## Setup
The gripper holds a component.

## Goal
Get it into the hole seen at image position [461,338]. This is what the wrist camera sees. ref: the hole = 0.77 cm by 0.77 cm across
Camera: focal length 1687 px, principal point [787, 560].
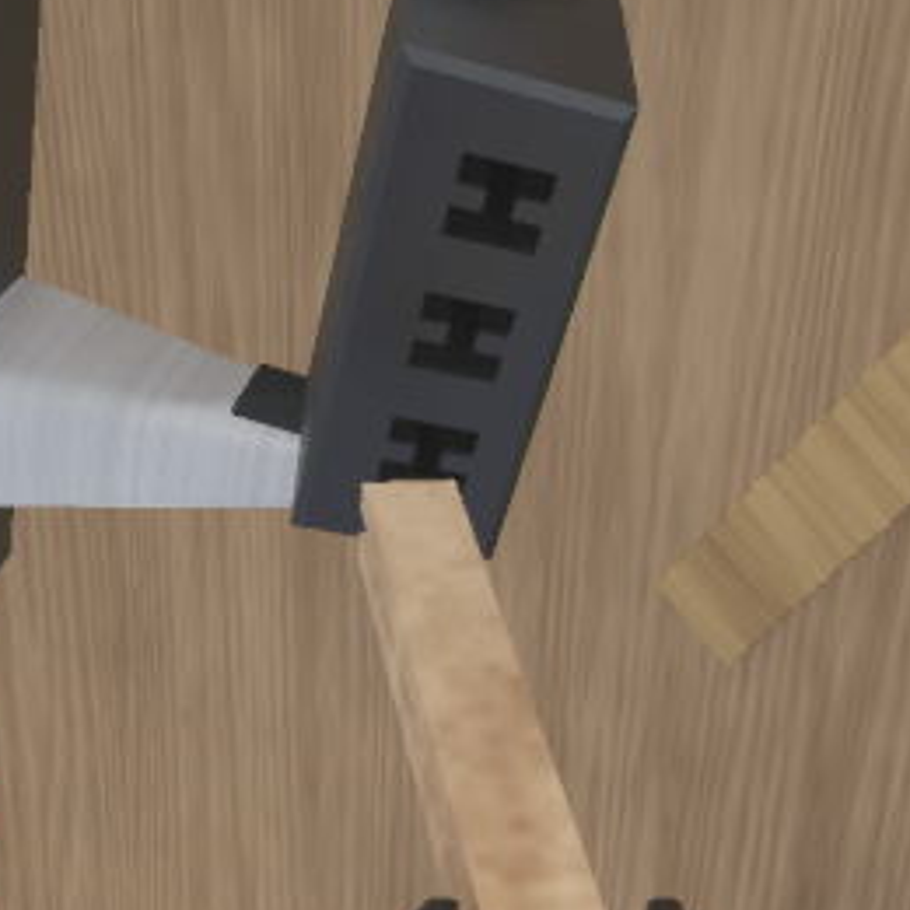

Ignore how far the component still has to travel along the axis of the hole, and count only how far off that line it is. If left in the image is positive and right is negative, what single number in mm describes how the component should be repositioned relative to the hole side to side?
-4.3 mm

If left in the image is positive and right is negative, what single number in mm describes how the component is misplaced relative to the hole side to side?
+4.3 mm

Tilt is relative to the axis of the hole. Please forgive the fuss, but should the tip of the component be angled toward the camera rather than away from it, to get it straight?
Yes

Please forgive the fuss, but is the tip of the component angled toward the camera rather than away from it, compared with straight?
No

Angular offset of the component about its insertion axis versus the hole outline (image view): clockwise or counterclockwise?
counterclockwise

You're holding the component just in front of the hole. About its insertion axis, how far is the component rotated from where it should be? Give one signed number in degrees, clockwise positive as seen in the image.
-8°

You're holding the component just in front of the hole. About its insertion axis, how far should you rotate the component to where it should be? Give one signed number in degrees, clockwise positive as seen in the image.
+8°

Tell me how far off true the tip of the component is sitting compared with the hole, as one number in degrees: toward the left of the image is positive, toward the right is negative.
11°

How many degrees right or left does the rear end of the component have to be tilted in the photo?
11° left.

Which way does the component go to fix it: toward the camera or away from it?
Toward the camera, 9.9 mm.

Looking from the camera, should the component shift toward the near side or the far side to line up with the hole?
Near side

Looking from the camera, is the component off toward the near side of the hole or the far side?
Far side
